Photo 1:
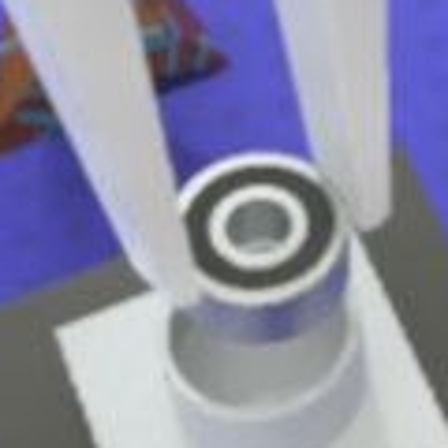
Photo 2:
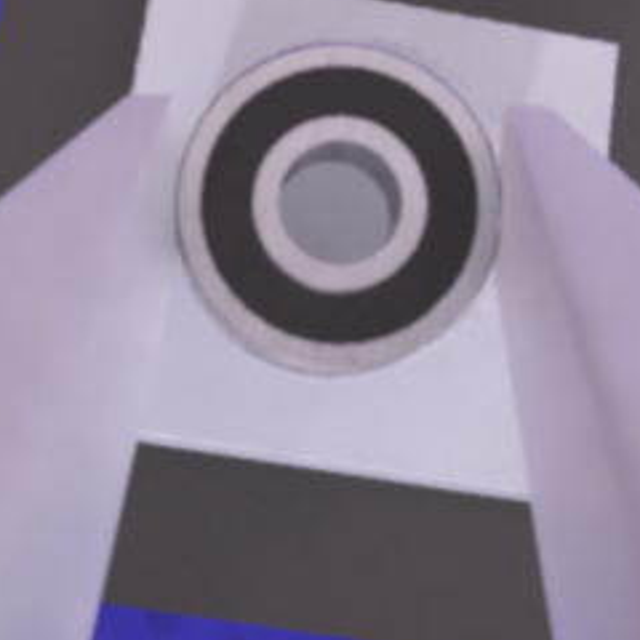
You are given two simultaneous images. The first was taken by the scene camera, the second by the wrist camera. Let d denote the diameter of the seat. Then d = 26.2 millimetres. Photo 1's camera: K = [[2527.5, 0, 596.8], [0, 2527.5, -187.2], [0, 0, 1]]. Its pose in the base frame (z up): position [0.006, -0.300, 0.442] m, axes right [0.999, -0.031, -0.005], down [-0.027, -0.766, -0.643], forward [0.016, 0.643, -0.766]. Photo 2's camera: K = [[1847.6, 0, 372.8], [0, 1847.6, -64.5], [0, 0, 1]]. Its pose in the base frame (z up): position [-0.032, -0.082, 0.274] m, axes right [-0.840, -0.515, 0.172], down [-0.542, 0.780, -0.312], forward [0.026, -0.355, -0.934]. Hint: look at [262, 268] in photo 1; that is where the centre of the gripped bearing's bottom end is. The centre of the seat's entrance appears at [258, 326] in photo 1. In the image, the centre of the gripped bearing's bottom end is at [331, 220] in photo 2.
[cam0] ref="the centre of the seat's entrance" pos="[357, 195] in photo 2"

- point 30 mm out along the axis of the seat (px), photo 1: [234, 218]
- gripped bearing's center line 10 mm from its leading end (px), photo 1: [258, 227]
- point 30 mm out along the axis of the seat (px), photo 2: [425, 120]
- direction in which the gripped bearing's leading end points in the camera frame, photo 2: [-0.09, 0.28, 0.96]
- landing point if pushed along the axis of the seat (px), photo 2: [317, 235]
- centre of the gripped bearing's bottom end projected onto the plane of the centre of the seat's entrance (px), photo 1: [268, 296]
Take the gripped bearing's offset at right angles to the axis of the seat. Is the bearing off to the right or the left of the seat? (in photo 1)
It's off to the right.
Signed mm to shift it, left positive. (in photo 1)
2 mm
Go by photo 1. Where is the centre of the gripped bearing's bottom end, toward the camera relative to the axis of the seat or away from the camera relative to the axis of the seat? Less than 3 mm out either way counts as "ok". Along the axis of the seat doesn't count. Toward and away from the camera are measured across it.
away
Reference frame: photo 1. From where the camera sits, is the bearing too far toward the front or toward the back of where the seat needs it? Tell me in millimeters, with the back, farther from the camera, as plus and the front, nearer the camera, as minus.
+4 mm
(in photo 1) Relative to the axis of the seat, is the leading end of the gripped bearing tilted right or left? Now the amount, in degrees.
left, 4 deg
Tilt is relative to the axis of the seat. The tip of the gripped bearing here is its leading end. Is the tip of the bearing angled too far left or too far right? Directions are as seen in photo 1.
Too far left
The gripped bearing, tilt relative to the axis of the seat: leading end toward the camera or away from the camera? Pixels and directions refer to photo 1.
toward
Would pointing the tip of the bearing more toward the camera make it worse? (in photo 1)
Yes
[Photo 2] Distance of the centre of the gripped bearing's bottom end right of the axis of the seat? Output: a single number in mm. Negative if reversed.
-4
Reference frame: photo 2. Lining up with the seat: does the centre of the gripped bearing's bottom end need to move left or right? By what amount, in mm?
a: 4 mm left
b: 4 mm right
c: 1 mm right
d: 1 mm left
b
